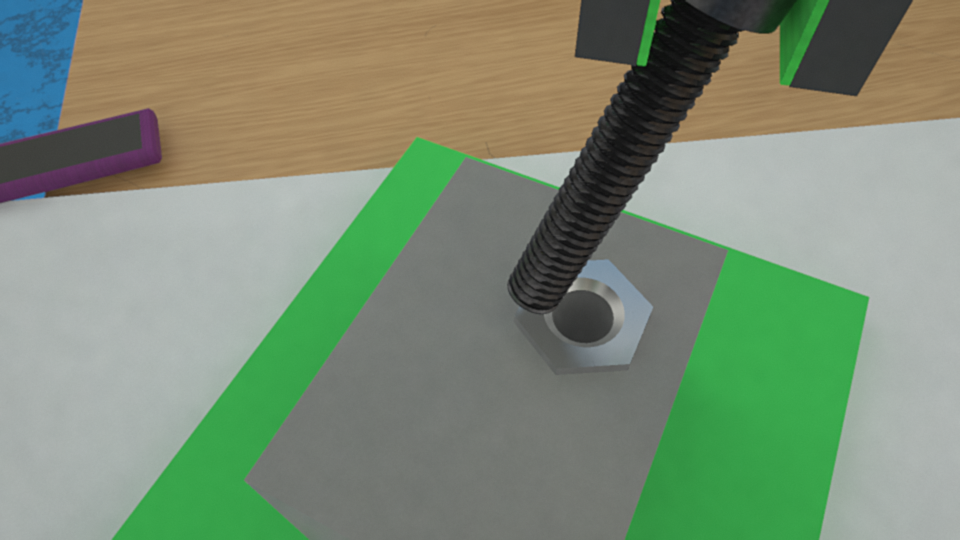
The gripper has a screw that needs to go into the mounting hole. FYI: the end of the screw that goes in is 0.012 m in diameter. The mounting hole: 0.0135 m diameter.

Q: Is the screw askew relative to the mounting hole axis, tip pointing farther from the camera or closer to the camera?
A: Closer
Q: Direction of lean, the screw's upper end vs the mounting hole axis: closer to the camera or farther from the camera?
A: Farther
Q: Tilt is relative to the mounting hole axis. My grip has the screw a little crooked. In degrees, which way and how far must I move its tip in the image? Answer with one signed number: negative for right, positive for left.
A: -18.5°
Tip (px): [532, 293]
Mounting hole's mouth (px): [583, 311]
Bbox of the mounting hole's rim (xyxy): [552, 285, 615, 338]
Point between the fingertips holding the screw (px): [714, 33]
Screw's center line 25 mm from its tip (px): [585, 207]
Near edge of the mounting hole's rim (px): [580, 338]
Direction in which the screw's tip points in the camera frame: [-0.33, 0.65, 0.68]
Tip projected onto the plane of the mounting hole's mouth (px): [530, 311]
